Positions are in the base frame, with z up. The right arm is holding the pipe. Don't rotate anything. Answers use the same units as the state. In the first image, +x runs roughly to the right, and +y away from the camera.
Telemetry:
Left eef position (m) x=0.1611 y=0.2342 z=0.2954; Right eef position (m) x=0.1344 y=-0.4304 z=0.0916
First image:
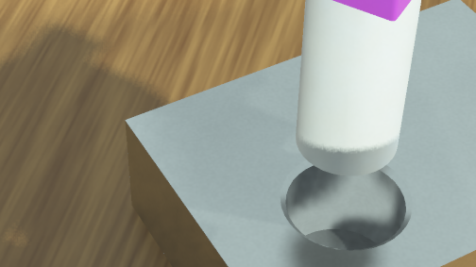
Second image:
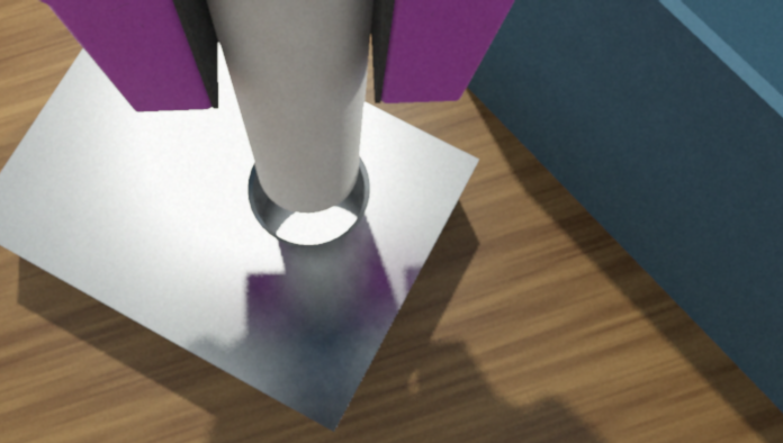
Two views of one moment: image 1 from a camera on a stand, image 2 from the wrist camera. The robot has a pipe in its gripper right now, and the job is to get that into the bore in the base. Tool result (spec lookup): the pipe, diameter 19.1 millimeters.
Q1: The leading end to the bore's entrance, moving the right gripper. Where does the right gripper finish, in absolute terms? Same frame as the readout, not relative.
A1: x=0.1356 y=-0.4305 z=0.0748

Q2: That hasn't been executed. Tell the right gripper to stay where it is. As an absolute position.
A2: x=0.1344 y=-0.4304 z=0.0916
